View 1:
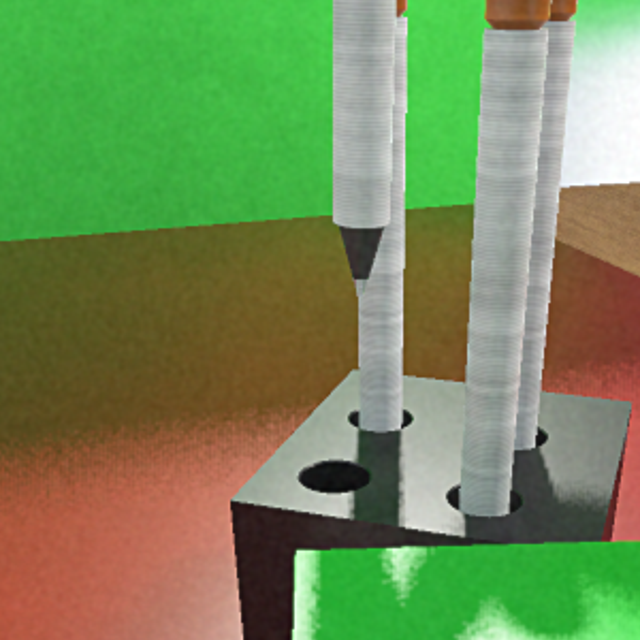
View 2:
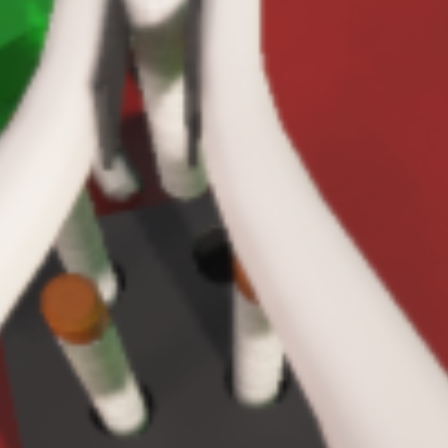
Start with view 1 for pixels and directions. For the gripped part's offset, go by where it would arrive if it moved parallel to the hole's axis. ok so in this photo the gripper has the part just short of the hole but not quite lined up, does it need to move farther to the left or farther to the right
farther to the left
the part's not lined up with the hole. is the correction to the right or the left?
to the left
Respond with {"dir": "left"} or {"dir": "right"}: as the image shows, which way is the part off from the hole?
{"dir": "right"}
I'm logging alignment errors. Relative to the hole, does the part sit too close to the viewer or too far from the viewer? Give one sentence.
It sits too close to the viewer.
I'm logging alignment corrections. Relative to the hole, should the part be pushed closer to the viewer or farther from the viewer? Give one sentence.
It should be pushed farther from the viewer.
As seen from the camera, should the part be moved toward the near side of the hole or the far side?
far
